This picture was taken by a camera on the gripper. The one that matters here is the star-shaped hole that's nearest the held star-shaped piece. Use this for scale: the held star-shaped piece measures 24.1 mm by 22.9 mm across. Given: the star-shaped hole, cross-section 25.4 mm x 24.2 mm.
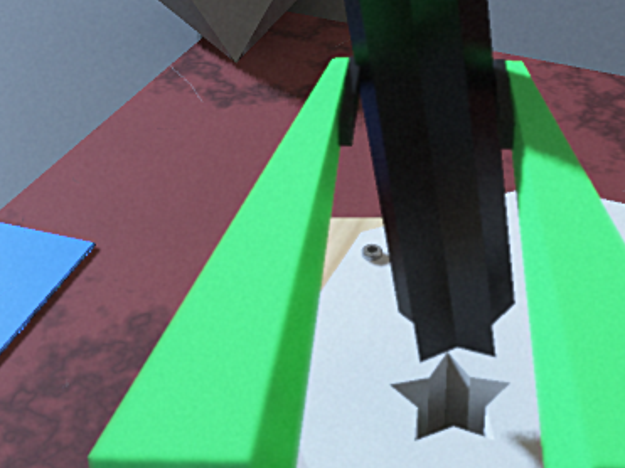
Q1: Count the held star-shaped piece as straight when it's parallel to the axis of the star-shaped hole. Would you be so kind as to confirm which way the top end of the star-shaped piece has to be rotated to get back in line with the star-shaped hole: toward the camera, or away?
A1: Away
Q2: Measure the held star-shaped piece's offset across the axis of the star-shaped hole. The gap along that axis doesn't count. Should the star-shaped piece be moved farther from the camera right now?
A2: No
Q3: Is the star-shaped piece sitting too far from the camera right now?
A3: Yes
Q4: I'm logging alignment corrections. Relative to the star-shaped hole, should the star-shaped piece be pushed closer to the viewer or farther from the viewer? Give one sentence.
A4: It should be pushed closer to the viewer.
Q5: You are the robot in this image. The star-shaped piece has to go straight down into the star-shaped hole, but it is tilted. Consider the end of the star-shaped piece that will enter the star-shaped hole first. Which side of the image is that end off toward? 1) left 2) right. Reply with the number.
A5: 2
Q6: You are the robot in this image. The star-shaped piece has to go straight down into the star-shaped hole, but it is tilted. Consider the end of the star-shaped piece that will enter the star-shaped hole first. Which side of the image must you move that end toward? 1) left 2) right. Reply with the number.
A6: 1
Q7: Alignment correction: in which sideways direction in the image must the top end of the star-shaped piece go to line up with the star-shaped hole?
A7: Right
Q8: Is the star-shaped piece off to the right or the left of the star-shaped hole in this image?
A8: The right
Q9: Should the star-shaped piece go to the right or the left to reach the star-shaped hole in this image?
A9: The left
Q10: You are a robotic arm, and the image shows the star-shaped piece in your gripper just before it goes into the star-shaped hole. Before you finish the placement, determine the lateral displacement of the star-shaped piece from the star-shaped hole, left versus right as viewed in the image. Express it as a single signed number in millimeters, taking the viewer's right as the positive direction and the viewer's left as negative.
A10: +0.6 mm
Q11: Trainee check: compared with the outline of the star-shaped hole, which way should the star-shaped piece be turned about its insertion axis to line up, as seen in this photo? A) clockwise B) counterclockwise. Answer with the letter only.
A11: B
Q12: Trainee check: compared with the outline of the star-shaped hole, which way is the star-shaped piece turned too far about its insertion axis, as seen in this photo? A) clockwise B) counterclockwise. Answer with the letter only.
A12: A
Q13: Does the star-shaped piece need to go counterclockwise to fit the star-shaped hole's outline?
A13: Yes
